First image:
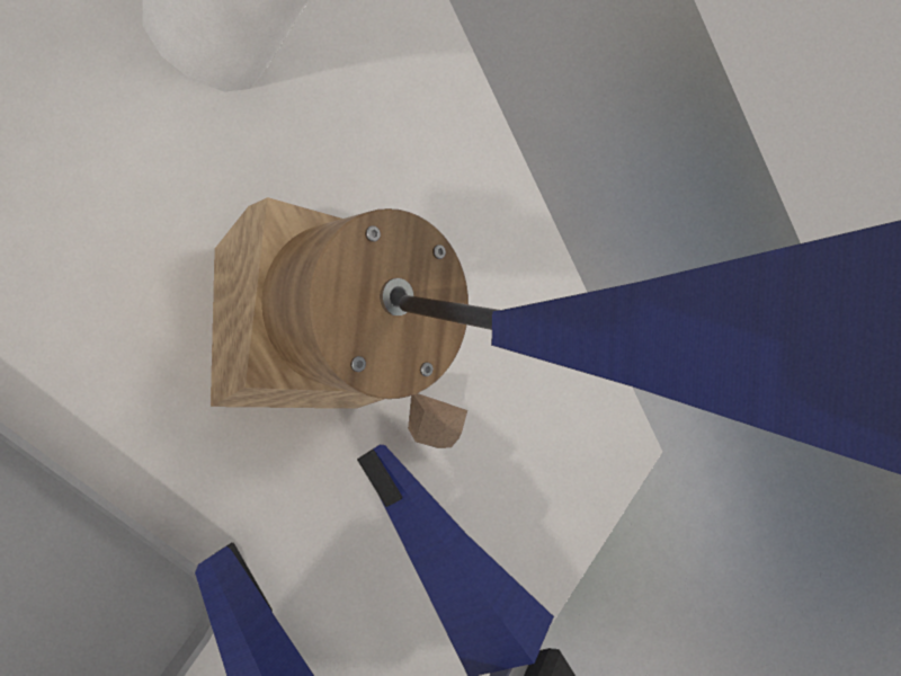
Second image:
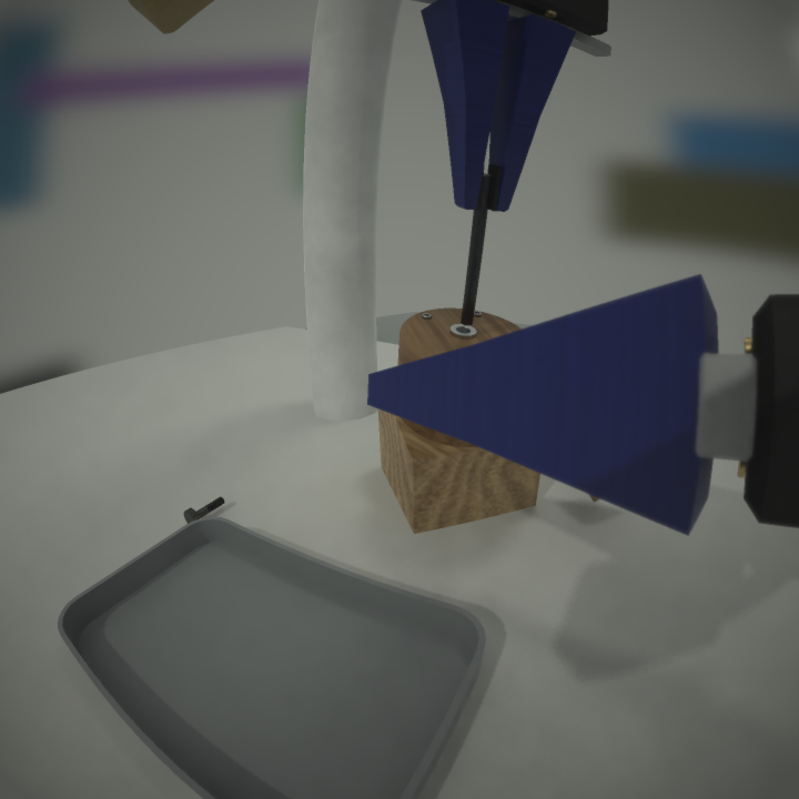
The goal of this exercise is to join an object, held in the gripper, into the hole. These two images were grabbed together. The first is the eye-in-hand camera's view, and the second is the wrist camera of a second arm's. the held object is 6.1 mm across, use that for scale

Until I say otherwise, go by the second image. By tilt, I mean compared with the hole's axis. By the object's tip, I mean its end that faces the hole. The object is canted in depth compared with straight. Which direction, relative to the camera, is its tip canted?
Away from the camera
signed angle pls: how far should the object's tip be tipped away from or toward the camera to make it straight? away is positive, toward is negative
-7°
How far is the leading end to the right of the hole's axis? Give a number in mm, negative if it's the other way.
1
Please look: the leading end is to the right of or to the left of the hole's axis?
right
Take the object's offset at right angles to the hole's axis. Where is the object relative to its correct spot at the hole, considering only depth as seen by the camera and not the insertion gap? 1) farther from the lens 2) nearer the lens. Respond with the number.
2
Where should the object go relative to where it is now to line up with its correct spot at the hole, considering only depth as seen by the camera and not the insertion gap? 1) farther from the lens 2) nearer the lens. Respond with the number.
1
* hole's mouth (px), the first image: [398, 297]
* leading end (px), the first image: [406, 303]
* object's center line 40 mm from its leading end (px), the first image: [475, 316]
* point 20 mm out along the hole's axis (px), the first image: [432, 295]
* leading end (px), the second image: [466, 322]
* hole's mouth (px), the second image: [463, 329]
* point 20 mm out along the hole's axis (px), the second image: [468, 293]
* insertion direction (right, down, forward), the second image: [-0.05, 0.80, 0.59]
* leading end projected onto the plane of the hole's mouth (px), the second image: [465, 331]
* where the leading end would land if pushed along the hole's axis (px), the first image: [398, 303]
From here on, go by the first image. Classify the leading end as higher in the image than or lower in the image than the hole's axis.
lower
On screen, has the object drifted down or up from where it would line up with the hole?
Down
